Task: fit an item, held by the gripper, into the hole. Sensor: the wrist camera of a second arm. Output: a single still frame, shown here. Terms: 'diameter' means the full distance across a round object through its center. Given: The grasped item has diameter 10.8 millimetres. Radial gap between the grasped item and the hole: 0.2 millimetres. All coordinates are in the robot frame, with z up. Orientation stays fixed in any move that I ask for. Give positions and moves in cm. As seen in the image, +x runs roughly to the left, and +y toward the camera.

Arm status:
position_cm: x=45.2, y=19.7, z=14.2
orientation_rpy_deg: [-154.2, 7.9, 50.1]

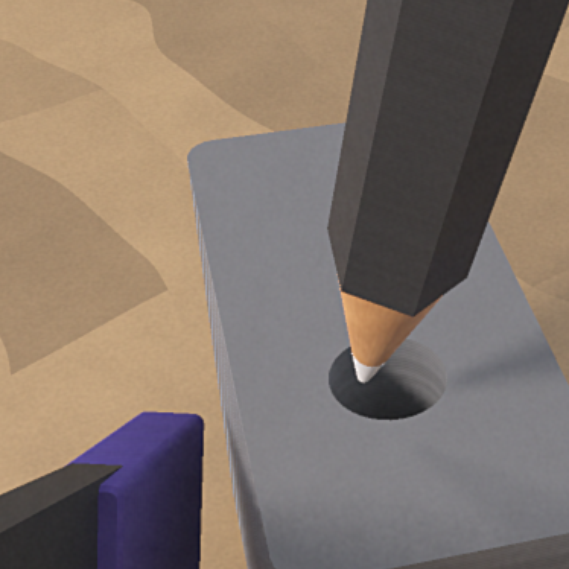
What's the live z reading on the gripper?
14.2
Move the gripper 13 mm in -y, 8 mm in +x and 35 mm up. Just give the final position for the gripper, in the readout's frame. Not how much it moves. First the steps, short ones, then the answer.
Now at x=45.2, y=19.7, z=14.2
Move by x=0.8, y=-1.3, z=3.5
x: 45.2 + 0.8 = 46.0
y: 19.7 - 1.3 = 18.4
z: 14.2 + 3.5 = 17.7
=> x=46.0, y=18.4, z=17.7
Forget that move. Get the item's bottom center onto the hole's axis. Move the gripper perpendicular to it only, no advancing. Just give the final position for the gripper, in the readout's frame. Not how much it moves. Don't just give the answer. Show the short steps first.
Now at x=45.2, y=19.7, z=14.2
Move by x=-0.2, y=-0.7, z=0.0
x: 45.2 - 0.2 = 45.0
y: 19.7 - 0.7 = 19.0
z: 14.2 + 0.0 = 14.2
=> x=45.0, y=19.0, z=14.2
